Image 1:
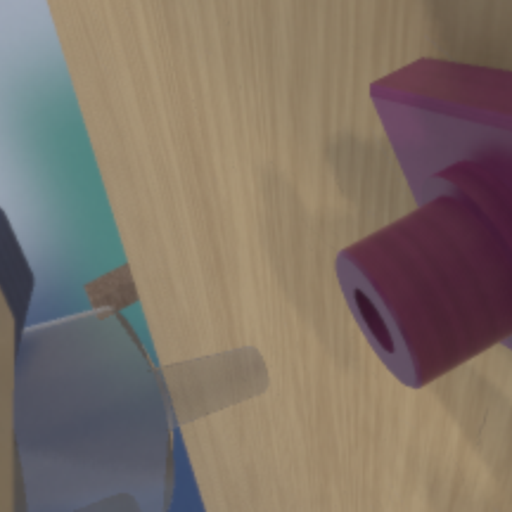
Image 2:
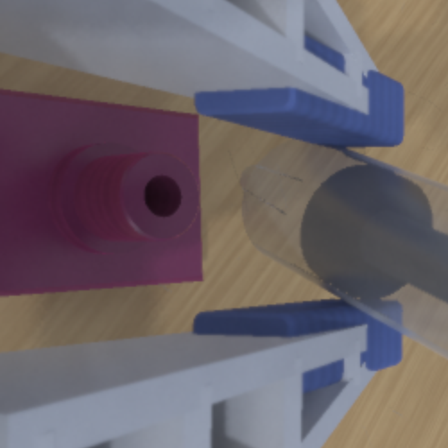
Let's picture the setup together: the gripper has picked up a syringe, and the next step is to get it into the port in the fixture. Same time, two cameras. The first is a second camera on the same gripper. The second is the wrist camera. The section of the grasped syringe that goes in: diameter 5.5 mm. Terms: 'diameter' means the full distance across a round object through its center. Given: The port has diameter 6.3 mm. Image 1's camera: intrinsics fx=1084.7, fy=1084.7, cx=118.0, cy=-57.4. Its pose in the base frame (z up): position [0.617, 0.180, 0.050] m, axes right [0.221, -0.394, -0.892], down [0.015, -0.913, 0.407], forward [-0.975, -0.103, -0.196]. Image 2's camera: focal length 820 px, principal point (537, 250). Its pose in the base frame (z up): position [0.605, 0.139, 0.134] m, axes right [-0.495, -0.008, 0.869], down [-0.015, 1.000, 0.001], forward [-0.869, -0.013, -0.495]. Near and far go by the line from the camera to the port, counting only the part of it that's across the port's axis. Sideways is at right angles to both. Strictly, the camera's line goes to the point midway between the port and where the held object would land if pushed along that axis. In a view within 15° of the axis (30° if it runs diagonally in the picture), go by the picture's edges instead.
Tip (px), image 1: (256, 369)
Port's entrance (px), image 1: (373, 320)
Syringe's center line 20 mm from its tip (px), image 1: (64, 428)
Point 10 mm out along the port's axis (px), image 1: (279, 373)
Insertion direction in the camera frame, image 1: [0.89, -0.41, 0.20]
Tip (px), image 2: (253, 178)
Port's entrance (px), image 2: (163, 196)
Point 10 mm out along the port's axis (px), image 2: (207, 193)
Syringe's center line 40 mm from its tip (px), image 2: (421, 256)
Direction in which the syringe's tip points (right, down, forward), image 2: [-0.73, -0.29, 0.62]
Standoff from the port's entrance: 10 mm
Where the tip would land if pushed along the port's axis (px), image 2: (207, 181)
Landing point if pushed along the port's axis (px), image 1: (348, 317)

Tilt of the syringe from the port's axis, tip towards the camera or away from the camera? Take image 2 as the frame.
Away

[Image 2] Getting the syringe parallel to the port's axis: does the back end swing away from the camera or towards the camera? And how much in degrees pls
Away, 13°

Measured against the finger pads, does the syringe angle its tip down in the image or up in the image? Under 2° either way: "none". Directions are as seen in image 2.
Up

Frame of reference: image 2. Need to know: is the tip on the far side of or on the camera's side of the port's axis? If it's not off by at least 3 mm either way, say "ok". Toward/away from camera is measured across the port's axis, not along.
Far side

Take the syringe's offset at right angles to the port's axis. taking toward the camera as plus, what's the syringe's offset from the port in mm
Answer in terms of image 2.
-8 mm

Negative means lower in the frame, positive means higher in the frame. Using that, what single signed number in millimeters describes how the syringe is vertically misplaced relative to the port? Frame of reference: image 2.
+2 mm

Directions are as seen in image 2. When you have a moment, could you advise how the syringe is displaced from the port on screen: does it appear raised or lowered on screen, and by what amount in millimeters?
Raised, 2 mm
